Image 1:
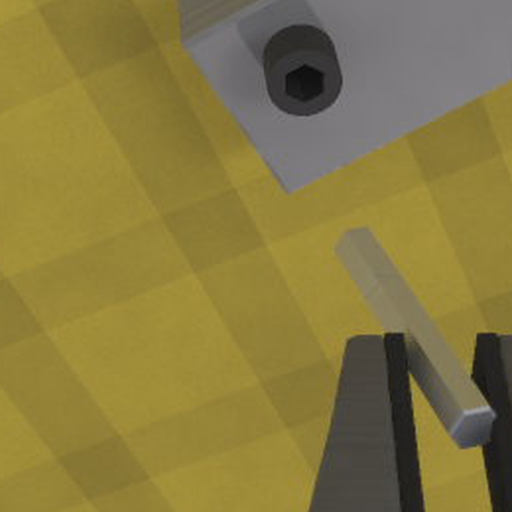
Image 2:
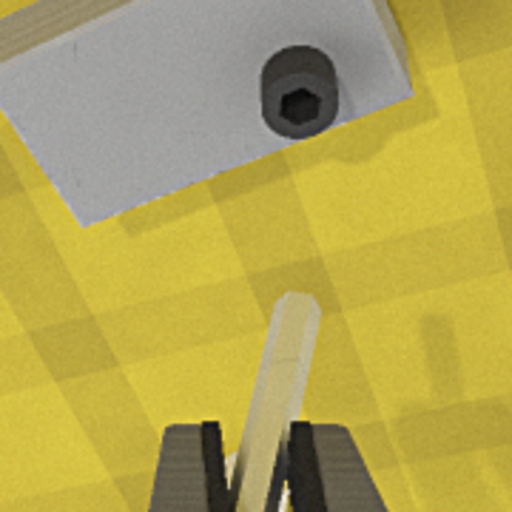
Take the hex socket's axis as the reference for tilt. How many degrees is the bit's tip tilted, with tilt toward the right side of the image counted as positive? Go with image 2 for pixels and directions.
11.5°

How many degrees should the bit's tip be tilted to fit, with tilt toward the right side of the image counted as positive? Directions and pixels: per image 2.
-11.5°

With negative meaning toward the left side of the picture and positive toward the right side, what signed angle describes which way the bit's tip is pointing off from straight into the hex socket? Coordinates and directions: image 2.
+11.5°

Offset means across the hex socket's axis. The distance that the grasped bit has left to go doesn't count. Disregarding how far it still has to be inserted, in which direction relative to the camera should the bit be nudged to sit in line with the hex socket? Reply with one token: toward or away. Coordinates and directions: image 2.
toward

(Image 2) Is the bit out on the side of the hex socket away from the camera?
Yes

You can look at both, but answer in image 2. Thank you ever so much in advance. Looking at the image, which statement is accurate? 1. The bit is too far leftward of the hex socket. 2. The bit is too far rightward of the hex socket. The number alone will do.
1

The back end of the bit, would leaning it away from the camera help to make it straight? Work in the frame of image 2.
No
